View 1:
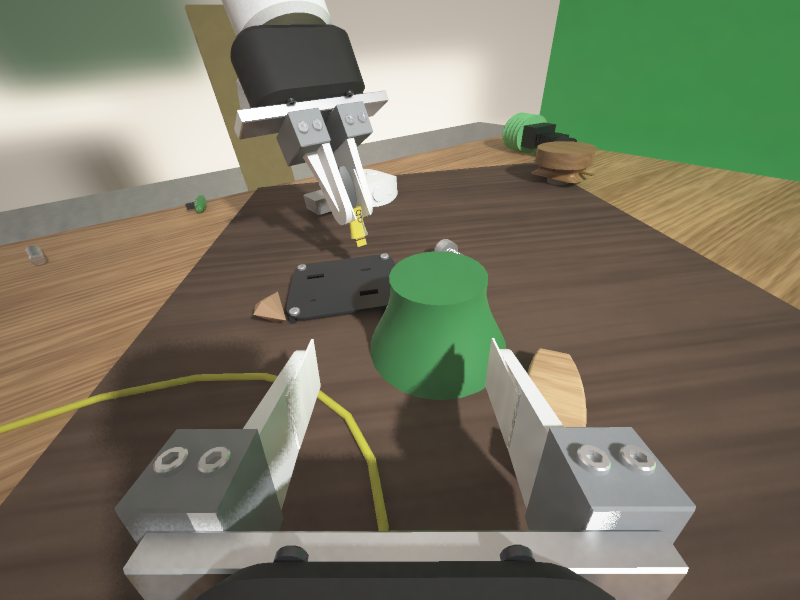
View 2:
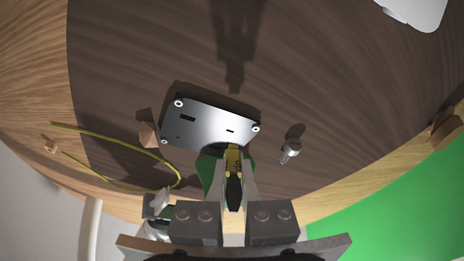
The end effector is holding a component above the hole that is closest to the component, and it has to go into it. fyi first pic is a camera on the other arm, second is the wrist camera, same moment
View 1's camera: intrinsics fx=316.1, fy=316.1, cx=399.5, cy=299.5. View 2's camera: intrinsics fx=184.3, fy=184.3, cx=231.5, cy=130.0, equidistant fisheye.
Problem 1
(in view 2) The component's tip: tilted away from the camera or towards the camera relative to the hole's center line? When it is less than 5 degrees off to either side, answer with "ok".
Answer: Away
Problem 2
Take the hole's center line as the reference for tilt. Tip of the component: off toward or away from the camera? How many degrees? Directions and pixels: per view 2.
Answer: Away, 12°
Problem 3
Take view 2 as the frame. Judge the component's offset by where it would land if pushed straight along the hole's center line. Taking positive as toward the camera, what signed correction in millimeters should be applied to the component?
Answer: -4 mm
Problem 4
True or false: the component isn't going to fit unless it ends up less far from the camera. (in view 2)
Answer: False
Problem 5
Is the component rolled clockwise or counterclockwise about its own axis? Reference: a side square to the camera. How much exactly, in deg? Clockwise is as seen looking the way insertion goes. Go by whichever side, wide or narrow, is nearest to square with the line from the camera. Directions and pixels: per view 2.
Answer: Unclear from this view: somewhere between 41 degrees clockwise and 6 degrees counterclockwise. I'd look again from closer, or from another side.
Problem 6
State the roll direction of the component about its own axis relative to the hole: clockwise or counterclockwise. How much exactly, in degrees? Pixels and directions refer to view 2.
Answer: Unclear from this view: probably between 6 degrees clockwise and 32 degrees counterclockwise. I'd look again from closer, or from another side.
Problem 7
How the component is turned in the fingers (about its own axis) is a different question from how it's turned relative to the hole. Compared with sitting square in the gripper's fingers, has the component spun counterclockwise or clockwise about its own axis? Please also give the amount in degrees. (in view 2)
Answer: Can't tell exactly from this view: probably between 37 degrees clockwise and 1 degree counterclockwise. I'd look again from closer, or from another side.
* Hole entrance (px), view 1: [365, 269]
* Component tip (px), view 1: [361, 245]
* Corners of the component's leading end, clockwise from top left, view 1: [356, 246], [365, 243], [366, 244], [357, 247]
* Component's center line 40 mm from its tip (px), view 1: [345, 180]
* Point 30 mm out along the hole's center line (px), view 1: [359, 226]
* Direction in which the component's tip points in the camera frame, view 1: [0.19, 0.87, 0.46]
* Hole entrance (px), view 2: [230, 131]
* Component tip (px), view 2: [233, 145]
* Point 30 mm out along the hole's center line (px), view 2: [230, 168]
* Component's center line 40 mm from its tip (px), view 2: [233, 199]
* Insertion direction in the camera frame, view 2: [-0.01, -0.80, 0.60]
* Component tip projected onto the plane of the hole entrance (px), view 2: [233, 127]
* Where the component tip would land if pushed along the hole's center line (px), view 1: [364, 265]
